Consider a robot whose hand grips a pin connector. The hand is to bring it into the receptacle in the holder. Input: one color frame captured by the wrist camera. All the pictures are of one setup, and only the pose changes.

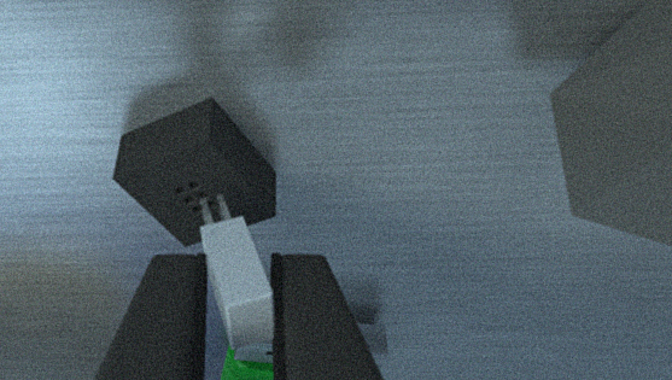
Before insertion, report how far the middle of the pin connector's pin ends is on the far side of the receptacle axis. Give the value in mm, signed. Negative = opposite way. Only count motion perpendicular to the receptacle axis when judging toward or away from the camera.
-2
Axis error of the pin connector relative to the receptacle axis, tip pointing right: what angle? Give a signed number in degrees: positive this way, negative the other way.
-15.7
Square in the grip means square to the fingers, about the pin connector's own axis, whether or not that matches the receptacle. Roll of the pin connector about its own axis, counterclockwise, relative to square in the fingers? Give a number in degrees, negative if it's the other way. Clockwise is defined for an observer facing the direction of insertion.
5.4
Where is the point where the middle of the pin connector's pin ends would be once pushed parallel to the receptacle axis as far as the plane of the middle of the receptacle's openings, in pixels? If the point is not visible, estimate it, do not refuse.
[214, 191]

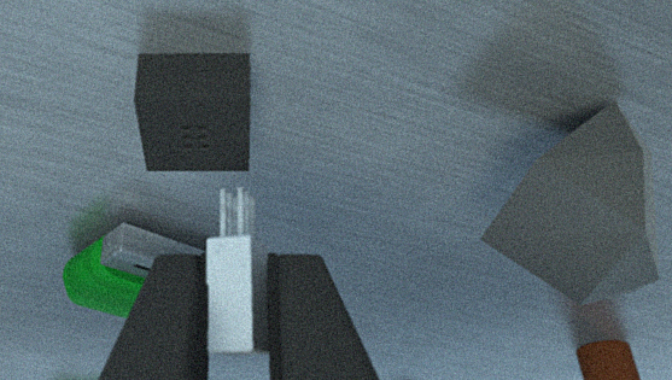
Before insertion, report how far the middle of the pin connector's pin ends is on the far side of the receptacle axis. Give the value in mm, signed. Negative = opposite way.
-5
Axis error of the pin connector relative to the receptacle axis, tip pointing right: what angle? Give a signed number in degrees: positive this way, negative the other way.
-1.1
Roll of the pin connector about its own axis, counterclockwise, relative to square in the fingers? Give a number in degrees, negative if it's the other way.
18.1
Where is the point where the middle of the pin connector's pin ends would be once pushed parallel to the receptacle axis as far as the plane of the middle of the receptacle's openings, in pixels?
[237, 120]

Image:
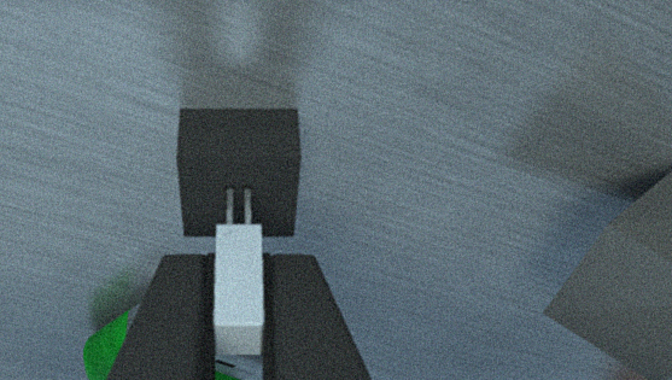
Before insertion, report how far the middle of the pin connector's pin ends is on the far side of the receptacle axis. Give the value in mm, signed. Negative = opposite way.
0
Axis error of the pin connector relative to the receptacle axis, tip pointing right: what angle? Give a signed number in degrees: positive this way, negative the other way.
0.0
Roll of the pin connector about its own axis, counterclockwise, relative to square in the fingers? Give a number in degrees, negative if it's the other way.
0.0
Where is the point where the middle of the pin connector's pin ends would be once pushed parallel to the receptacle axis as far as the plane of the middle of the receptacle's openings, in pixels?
[238, 199]

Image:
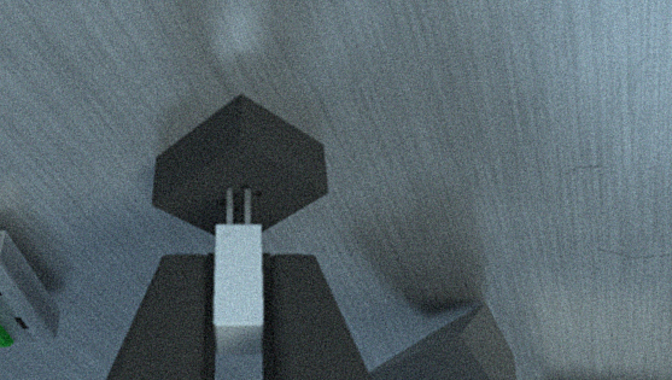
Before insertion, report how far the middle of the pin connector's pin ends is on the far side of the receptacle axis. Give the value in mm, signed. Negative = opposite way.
0
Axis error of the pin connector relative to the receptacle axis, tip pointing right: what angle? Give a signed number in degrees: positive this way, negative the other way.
0.1
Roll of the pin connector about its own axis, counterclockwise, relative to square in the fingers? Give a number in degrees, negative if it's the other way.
0.4
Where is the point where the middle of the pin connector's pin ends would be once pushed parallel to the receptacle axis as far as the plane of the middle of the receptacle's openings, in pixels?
[238, 199]

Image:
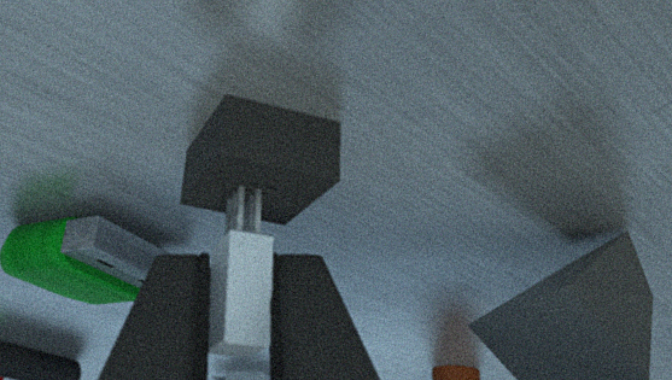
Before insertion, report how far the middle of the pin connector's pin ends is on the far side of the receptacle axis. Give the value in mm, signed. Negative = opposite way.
0
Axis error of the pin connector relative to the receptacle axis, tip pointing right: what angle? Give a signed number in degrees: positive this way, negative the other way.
-2.1
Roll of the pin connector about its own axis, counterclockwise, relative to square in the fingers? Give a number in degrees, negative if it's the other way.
-18.4
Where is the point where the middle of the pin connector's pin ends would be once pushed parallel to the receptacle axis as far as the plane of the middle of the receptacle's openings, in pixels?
[243, 193]
